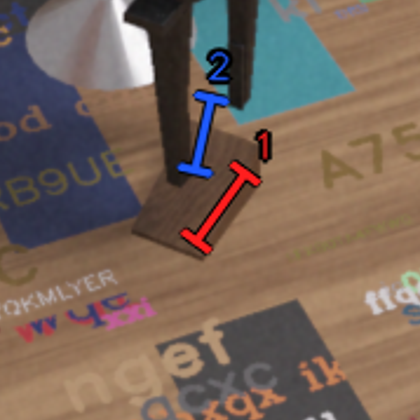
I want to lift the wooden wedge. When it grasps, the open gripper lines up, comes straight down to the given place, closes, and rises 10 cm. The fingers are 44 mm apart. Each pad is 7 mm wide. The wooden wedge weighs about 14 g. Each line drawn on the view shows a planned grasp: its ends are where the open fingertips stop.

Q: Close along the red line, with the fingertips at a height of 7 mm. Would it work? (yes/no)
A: no
